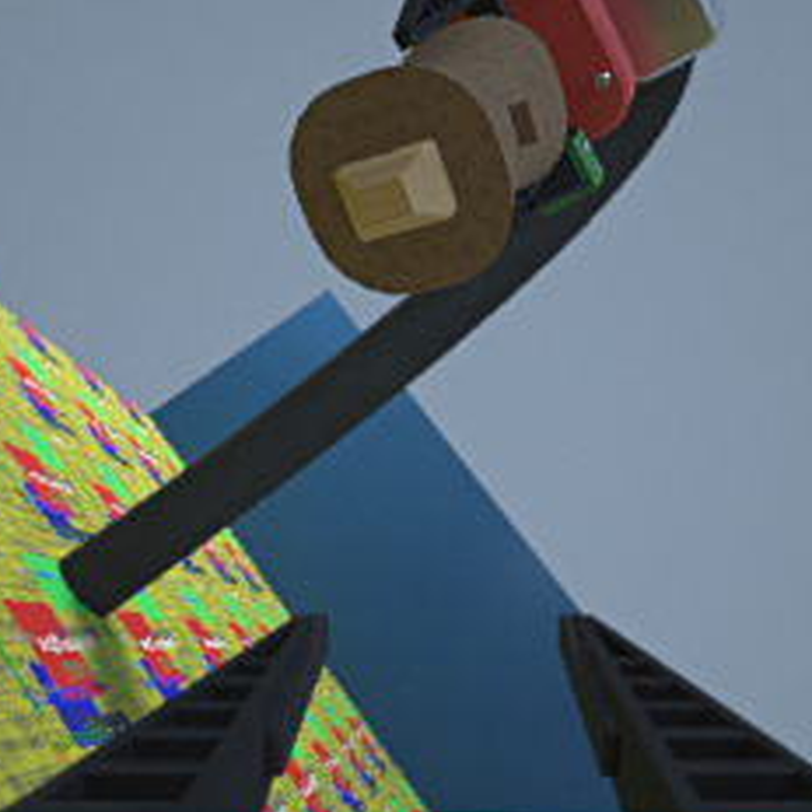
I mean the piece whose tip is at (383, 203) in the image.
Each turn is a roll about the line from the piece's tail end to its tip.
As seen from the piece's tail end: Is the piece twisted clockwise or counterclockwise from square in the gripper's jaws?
Counterclockwise
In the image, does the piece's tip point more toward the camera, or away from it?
Toward
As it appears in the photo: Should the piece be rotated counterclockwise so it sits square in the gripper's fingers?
Yes
